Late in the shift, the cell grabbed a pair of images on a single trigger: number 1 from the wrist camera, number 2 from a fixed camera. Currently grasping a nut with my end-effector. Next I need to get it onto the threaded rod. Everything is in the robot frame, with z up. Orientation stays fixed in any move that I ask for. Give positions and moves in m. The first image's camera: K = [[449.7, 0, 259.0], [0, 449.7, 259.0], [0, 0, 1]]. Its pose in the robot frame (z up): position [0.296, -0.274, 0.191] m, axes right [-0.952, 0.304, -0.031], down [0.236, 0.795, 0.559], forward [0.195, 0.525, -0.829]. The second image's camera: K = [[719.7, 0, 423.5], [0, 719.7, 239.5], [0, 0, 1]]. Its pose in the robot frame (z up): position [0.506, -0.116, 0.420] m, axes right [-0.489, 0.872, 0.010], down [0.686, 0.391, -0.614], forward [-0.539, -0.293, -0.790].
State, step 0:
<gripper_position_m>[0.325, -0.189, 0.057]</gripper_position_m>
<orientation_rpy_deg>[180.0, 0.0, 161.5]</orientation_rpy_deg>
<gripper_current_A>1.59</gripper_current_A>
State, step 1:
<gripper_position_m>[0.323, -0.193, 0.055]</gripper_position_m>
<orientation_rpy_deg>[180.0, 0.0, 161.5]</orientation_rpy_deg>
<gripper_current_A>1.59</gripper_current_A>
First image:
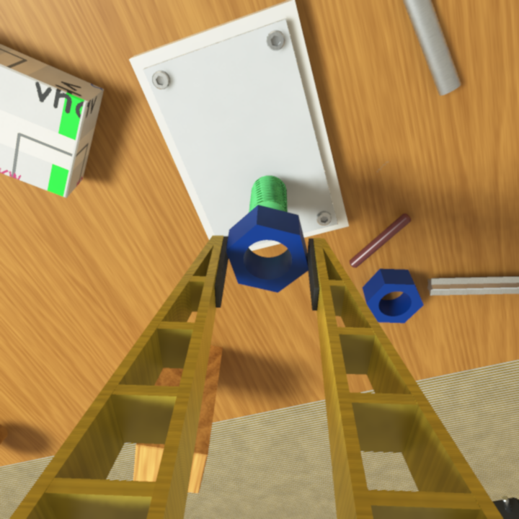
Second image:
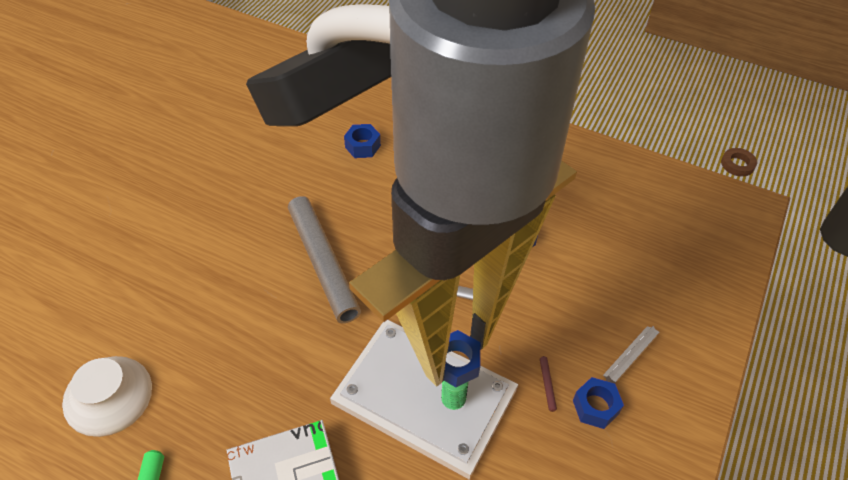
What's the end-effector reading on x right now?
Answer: 0.323 m
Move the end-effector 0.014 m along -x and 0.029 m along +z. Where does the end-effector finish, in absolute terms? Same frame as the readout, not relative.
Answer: [0.309, -0.193, 0.084]
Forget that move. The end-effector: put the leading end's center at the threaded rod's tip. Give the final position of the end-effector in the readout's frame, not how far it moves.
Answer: [0.324, -0.192, 0.038]
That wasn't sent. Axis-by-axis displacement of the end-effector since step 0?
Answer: [-0.002, -0.004, -0.002]
